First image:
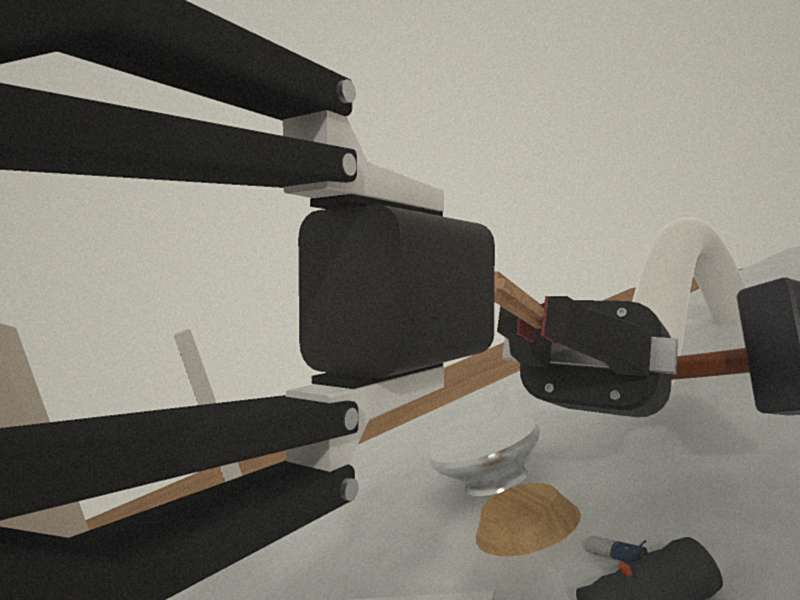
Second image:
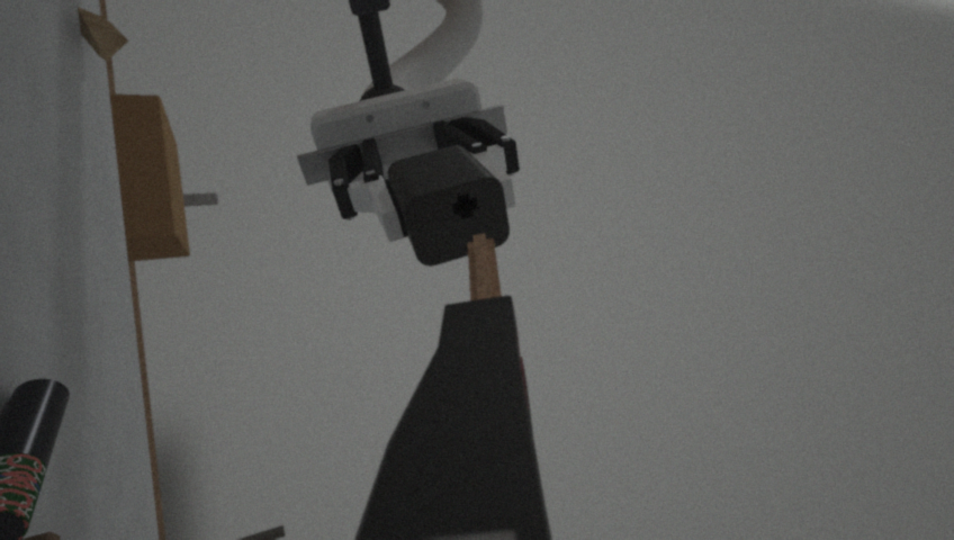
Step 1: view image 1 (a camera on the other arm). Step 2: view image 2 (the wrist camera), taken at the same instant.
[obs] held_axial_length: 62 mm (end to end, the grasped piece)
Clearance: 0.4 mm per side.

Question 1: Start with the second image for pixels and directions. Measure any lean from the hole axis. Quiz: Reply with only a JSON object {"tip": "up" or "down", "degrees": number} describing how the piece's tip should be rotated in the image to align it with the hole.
{"tip": "down", "degrees": 6}
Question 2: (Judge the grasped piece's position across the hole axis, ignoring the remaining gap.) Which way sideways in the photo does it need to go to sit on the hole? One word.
right
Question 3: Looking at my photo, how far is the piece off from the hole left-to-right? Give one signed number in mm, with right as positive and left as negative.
-1.3 mm
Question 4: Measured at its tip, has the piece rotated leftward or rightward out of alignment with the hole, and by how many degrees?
Rightward, 14°
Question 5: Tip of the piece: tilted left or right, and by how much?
Right by 14°
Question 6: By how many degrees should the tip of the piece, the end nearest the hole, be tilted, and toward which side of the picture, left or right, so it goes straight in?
14° to the left
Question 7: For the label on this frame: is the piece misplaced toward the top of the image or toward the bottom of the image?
Bottom
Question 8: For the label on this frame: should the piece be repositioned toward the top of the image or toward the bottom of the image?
Top
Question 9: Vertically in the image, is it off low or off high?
Low
